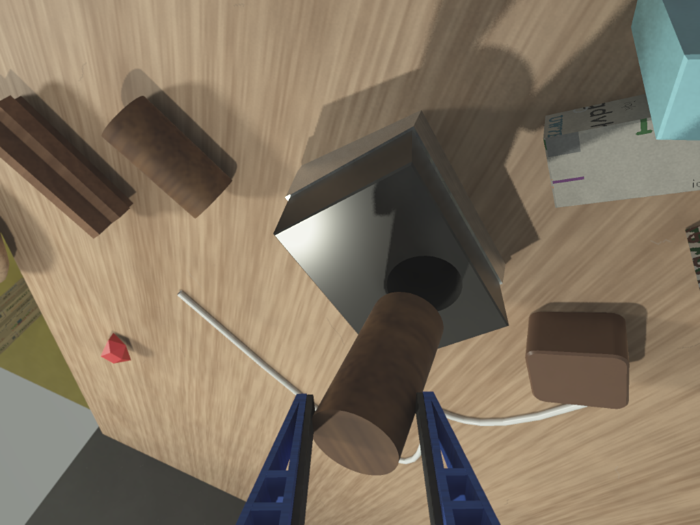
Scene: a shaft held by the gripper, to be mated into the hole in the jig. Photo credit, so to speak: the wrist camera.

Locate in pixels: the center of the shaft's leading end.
[407, 321]
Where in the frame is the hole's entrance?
[424, 285]
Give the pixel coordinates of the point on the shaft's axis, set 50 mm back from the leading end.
[354, 440]
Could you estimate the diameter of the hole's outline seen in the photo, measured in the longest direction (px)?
76 px
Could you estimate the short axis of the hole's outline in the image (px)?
57 px
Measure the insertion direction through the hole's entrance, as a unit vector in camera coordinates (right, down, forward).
[0.11, -0.60, 0.79]
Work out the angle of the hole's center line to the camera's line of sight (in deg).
40°
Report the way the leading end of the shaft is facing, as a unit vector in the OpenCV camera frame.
[0.38, -0.53, 0.76]
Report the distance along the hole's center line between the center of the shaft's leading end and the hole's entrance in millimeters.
12.9 mm
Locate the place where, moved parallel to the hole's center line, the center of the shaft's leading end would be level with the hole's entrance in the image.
[407, 297]
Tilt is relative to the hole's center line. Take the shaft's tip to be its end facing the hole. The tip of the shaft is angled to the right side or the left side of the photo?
It is angled to the right side.
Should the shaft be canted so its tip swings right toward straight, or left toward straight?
Left
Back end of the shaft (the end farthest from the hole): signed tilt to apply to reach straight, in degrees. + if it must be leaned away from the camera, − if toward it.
4°
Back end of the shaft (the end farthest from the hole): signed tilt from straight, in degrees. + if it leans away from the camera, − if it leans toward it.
-4°
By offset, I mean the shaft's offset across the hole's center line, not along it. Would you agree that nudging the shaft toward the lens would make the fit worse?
No
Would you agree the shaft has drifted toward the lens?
No
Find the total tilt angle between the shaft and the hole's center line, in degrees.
16°
